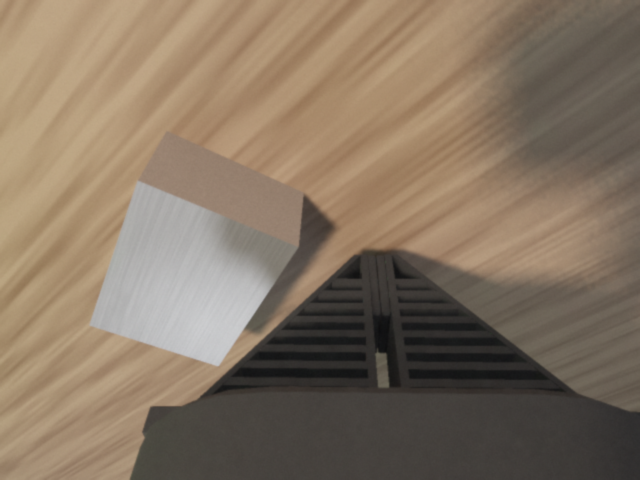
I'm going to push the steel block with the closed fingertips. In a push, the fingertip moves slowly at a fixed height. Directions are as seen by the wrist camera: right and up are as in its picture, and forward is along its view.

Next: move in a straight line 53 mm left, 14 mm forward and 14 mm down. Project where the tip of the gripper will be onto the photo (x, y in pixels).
(190, 319)

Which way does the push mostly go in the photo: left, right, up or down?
left

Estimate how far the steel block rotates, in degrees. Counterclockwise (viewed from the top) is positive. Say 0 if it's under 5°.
-35

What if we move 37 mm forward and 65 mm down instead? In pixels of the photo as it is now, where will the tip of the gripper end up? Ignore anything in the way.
(362, 455)

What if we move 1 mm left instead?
(369, 274)
